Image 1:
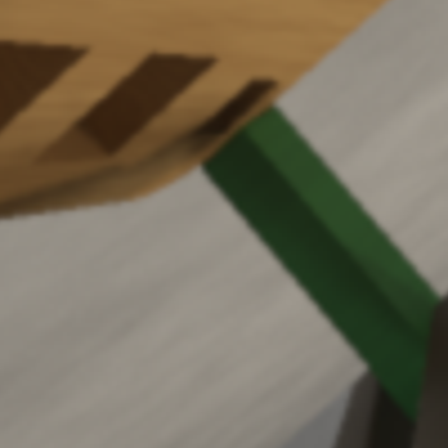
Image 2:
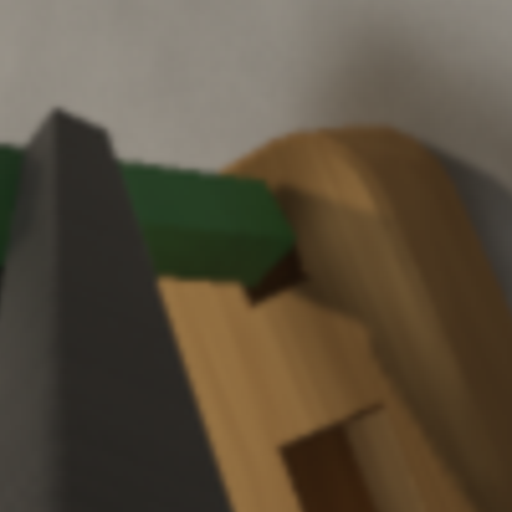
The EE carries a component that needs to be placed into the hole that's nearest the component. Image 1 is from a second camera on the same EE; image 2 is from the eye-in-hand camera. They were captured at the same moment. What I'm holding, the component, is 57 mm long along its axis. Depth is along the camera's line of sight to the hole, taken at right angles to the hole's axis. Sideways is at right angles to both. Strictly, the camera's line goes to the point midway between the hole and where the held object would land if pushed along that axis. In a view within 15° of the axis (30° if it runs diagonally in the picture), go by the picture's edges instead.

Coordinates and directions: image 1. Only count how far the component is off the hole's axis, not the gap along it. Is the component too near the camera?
No

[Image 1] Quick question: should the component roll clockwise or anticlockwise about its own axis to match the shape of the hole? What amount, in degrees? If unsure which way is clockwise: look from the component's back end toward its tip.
Clockwise, 17°

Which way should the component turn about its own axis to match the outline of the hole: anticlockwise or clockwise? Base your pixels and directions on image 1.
Clockwise

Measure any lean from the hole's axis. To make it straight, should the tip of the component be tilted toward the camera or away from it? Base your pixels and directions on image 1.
The tip should be tilted 10° away from the camera.

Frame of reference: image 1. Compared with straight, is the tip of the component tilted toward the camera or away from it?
The tip is tilted 10° toward the camera.

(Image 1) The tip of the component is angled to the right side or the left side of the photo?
It is angled to the left side.

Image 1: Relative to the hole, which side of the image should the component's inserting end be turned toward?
Right

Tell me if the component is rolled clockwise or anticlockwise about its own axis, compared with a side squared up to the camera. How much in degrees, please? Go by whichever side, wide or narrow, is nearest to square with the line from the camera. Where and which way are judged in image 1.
Unclear from this view: probably between 16° anticlockwise and 46° anticlockwise. I'd look again from closer, or from another side.
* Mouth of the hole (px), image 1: (238, 107)
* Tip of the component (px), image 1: (236, 133)
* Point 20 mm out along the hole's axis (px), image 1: (342, 246)
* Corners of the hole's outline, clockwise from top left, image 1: (191, 134), (251, 80), (281, 81), (225, 132)
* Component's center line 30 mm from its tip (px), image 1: (405, 333)
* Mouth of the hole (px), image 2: (262, 253)
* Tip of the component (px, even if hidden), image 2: (262, 232)
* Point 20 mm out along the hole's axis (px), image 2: (142, 274)
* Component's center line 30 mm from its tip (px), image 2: (59, 210)
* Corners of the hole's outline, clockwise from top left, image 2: (219, 228), (275, 197), (307, 279), (249, 308)
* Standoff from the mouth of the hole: 1.8 mm
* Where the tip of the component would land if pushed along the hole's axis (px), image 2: (272, 231)
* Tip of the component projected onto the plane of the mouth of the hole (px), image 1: (227, 121)
